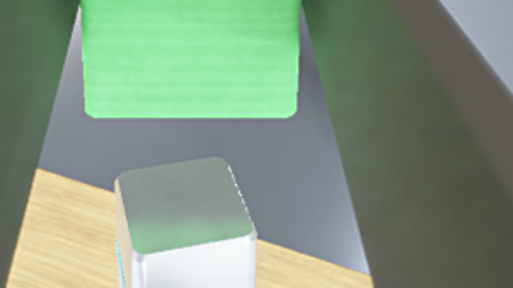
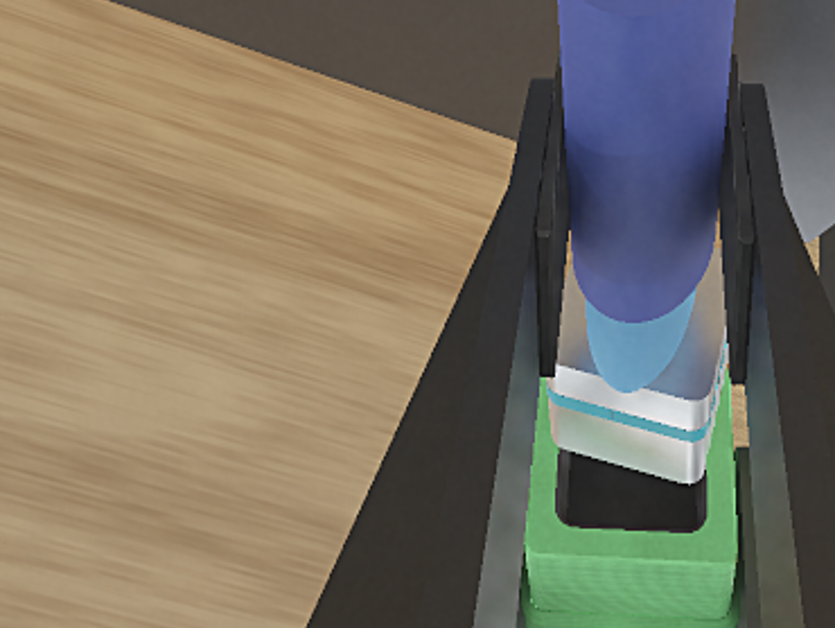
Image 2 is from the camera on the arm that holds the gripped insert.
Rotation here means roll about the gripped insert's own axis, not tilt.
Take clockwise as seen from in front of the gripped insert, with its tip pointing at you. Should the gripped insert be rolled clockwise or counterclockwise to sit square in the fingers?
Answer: Clockwise

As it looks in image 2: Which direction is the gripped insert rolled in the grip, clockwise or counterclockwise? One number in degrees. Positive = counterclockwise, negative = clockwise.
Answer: -13

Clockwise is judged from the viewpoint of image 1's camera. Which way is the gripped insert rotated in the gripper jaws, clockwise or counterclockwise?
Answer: Counterclockwise
